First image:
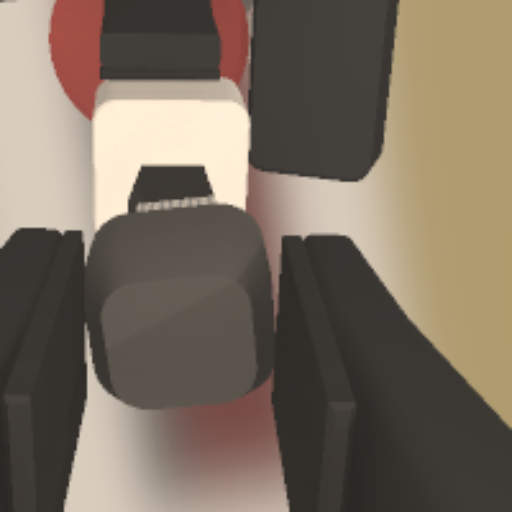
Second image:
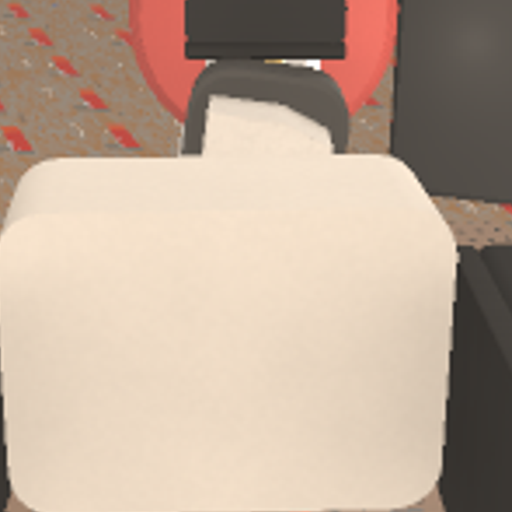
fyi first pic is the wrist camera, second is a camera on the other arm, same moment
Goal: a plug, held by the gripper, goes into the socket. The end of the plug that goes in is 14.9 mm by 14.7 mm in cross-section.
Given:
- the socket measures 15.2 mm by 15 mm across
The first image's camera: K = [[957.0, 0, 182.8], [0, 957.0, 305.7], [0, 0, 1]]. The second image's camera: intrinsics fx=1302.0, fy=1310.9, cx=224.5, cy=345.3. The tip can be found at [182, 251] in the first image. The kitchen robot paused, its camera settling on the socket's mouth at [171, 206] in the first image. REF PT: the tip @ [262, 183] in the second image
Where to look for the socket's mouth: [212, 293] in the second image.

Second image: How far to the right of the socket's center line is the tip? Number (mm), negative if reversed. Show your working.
Tip at [262, 183], socket at [212, 293]
Gap along the axis ≈ 35.1 mm
Pushed straight in, it lands at [291, 290]
Its miss has a component of 78.1 px to the right
Scale that way ≈ 10.89 px/mm
Offset = 78.1 / 10.89 = 7.2 mm
Final answer: 7.2
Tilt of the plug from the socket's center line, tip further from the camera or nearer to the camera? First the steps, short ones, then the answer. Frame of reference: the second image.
Tip at [262, 183]
20 mm back along its center line: [262, 148]
If it were straight, that would be at [251, 141]
The difference has a component of 9.5 px further from the camera
At about 7.51 px/mm, that's 9.5 / 7.51 = 1.3 mm
Its back end leans asin(1.3 / 20) = 4° that way, so its tip points nearer to the camera
Final answer: nearer
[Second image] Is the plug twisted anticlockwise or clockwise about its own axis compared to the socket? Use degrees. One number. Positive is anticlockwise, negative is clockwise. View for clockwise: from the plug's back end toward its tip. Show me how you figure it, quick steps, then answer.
Across its tip, its midline runs from [199, 175] to [325, 192]
Matched to the socket, that would run from [199, 183] to [326, 184]
So it's rolled about 7° anticlockwise
Final answer: 7
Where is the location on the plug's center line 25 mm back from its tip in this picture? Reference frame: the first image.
[180, 326]
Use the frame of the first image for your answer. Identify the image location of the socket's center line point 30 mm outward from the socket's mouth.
[178, 282]
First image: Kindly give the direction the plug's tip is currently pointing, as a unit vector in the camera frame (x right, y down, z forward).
[0.01, -0.39, 0.92]
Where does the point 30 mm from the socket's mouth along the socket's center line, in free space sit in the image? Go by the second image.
[201, 198]
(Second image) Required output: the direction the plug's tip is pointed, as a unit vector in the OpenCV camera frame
[-0.03, 0.34, -0.94]
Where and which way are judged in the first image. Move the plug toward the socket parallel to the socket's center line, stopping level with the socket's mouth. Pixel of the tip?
[173, 166]
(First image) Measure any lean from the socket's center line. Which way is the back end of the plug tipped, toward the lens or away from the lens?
Toward the lens
